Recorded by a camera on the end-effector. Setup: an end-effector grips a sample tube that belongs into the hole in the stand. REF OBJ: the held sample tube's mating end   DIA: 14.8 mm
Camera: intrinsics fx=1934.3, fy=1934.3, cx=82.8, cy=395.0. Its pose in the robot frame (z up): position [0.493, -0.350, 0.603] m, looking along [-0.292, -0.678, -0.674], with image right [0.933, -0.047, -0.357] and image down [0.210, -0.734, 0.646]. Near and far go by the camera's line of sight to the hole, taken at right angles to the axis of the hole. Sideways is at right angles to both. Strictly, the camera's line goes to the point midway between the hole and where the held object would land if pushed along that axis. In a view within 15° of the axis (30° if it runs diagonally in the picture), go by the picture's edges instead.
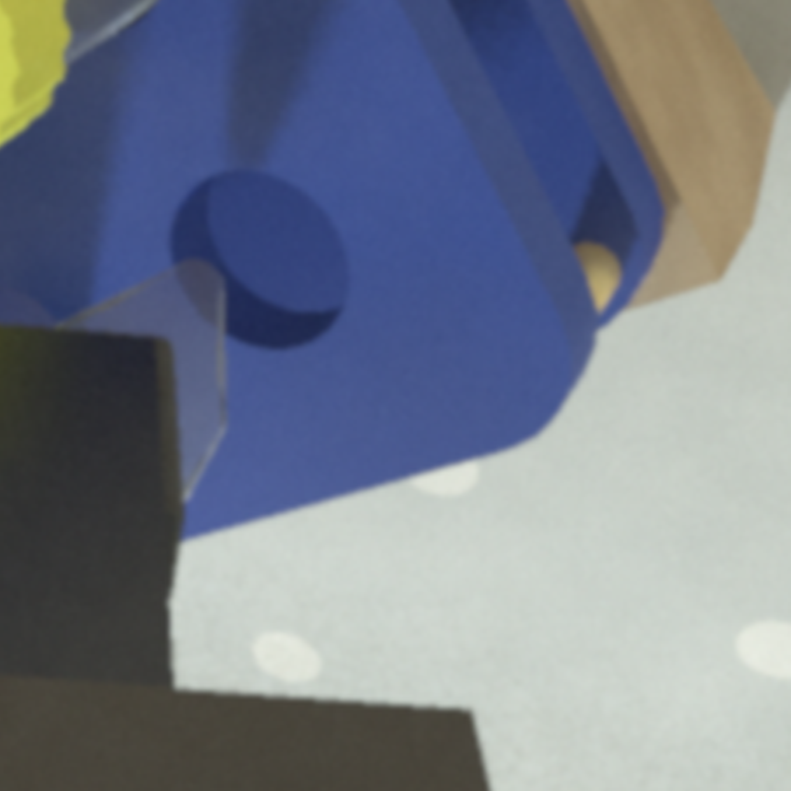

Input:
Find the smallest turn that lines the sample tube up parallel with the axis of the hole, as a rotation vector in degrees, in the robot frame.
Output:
[-13, -4, -1]

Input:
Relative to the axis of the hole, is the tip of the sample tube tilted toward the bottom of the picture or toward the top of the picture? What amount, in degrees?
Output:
11° up

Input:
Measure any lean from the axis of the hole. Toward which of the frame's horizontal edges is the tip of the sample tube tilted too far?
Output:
Toward the top edge

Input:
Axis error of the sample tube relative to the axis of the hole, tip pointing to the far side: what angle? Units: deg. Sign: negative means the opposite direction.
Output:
-8

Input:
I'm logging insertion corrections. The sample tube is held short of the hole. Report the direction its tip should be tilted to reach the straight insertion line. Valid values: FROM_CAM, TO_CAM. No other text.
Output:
FROM_CAM

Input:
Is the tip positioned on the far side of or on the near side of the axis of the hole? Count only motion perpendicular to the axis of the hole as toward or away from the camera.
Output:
far side

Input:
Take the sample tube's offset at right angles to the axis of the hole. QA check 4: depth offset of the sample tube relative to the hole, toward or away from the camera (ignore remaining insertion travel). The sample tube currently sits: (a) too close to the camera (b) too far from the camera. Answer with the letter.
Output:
b

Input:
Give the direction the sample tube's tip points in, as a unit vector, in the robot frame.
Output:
[0.06, 0.04, -1.00]

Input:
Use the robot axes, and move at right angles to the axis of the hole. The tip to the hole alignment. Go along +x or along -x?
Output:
+x

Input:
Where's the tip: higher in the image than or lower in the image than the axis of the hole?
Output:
higher

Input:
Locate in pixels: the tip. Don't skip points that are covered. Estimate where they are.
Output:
(200,277)

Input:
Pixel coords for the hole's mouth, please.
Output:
(257,261)

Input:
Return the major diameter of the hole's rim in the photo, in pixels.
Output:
196

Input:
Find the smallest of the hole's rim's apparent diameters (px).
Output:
160

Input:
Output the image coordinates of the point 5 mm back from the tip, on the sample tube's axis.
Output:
(176,318)

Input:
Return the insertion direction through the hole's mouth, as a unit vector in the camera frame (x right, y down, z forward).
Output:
[0.48, -0.46, 0.74]

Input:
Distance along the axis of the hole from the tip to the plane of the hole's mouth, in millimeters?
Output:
3.4 mm

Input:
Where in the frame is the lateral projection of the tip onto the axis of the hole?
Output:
(238,279)

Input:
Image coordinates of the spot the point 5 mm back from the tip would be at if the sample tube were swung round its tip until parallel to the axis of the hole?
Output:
(172,305)

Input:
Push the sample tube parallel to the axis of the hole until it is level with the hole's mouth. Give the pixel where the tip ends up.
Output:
(219,259)

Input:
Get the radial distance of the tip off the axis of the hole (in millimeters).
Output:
3.3
